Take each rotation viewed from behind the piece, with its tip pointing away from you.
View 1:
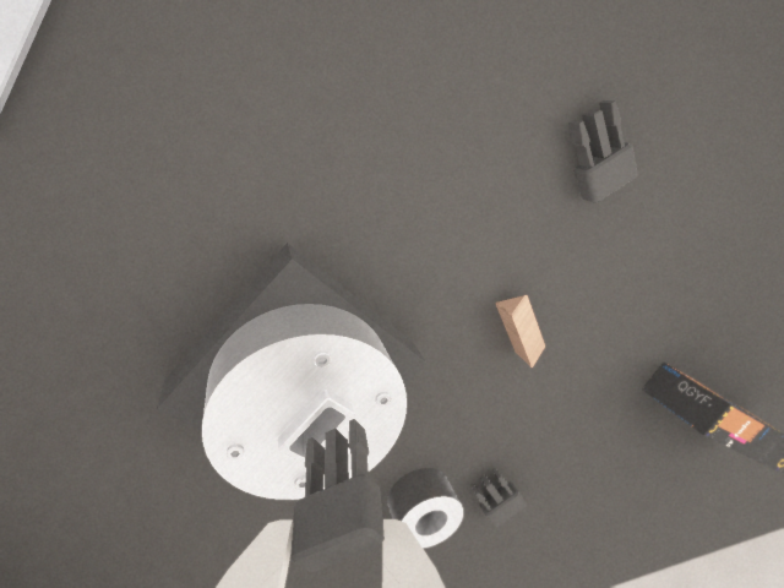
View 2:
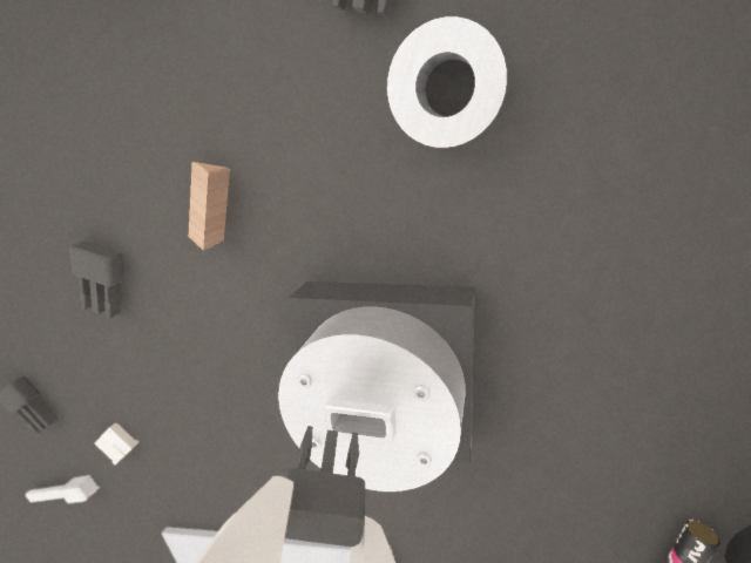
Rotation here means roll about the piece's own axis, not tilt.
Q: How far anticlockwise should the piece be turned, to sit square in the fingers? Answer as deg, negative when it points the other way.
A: -28

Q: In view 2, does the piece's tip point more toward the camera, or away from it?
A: away

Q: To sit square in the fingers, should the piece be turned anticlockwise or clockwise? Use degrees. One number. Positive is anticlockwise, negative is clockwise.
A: -28
